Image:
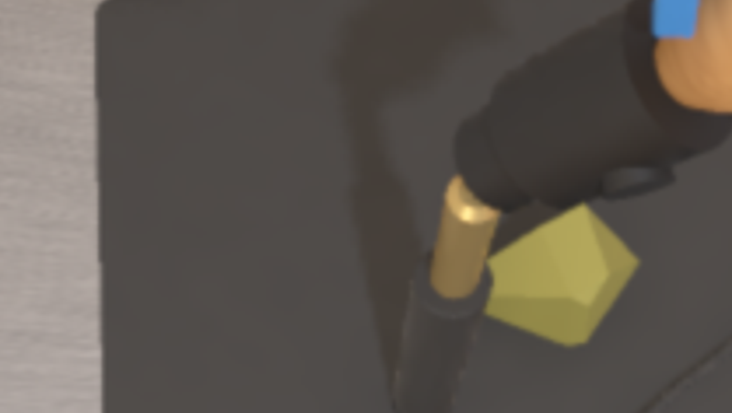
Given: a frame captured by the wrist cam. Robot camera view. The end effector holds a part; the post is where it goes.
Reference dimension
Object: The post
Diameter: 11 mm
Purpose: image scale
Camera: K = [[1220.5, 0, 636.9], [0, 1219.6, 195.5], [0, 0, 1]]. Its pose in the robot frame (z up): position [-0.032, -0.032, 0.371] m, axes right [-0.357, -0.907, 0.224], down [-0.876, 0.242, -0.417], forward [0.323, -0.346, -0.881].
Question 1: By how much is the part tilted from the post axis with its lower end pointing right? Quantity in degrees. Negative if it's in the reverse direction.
-32

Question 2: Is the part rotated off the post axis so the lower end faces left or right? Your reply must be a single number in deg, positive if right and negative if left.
-32

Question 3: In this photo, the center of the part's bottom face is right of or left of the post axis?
right

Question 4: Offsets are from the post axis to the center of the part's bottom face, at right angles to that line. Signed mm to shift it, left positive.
2 mm

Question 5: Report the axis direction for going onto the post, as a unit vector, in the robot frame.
[0.00, 0.00, -1.00]

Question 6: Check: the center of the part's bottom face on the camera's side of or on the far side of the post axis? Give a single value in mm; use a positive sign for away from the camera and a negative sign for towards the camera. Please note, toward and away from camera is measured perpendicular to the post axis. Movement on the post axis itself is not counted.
1

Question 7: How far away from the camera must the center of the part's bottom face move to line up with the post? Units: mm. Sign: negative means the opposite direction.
-1

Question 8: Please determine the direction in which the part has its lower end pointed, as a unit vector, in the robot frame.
[0.20, 0.50, -0.84]

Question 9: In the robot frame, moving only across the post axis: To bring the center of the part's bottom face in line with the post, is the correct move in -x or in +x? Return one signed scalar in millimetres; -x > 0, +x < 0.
-1

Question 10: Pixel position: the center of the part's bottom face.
(495, 162)

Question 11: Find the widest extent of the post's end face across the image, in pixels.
36 px

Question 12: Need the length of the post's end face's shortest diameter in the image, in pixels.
32 px

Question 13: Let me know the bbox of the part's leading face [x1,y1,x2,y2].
[452, 112, 535, 213]

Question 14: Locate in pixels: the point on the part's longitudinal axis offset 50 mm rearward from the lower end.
(692, 64)

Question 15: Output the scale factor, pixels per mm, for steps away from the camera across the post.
4.6

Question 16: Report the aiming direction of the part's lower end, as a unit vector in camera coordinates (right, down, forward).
[-0.71, 0.30, 0.63]

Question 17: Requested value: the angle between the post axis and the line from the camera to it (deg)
26 degrees

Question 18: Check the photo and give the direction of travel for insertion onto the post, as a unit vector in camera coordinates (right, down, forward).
[-0.22, 0.42, 0.88]

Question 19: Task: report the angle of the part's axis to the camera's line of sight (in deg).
45 degrees

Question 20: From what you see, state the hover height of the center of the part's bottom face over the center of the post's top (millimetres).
14 mm

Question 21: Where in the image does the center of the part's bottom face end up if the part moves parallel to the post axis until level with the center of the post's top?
(486, 192)
